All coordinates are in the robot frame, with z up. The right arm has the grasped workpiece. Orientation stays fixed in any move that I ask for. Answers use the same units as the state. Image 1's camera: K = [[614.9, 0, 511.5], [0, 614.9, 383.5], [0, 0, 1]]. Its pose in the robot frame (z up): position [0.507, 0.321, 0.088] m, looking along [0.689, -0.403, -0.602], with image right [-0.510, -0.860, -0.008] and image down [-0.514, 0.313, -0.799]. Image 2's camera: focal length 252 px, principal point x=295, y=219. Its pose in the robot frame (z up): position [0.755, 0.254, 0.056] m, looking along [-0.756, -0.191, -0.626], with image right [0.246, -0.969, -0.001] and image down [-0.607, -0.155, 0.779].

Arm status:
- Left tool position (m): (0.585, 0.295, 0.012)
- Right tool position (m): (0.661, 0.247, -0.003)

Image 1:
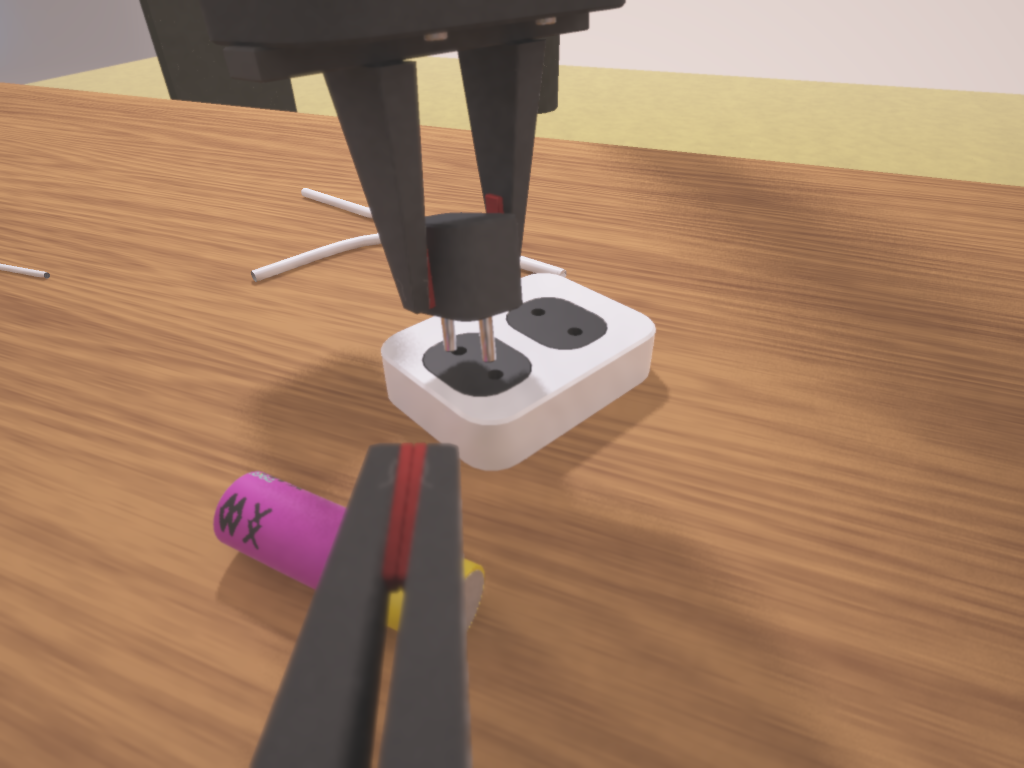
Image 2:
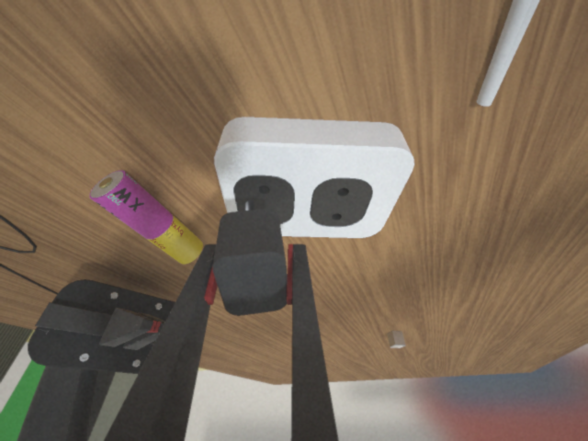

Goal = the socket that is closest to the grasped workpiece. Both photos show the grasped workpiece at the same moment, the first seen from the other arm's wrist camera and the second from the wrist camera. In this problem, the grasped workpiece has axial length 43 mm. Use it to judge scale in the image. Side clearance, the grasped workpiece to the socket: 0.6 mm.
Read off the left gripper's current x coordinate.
0.585

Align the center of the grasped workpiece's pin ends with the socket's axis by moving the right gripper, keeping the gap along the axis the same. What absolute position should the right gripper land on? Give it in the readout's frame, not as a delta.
(0.666, 0.242, -0.003)

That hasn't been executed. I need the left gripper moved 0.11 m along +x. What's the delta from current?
(0.110, 0.000, 0.000)
